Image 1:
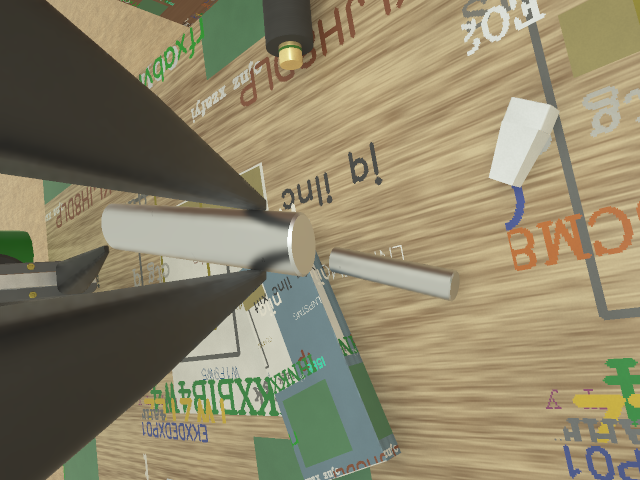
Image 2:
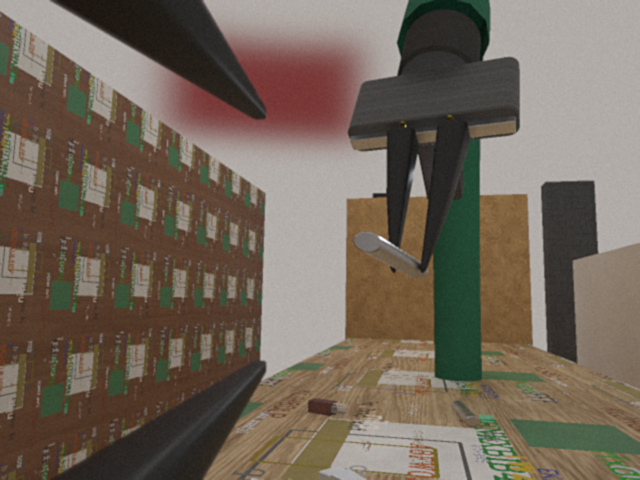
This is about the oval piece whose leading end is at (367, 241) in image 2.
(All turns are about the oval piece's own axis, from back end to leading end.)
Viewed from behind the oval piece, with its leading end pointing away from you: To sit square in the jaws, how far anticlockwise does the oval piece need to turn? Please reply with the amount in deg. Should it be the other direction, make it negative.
-15
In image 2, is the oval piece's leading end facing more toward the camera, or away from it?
Toward
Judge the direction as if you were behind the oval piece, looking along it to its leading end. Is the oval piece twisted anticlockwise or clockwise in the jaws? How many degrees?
Anticlockwise, 15°
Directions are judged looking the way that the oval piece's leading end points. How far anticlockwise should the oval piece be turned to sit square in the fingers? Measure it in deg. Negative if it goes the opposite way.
-15
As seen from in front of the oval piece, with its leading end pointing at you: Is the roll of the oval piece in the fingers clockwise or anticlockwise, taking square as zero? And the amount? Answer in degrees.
Clockwise, 15°
